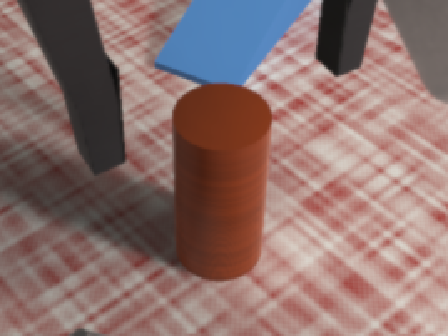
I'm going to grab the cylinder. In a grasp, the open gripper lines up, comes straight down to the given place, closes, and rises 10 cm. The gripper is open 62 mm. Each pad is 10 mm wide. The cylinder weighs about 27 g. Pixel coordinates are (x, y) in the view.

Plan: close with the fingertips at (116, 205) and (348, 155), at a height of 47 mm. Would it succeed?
No
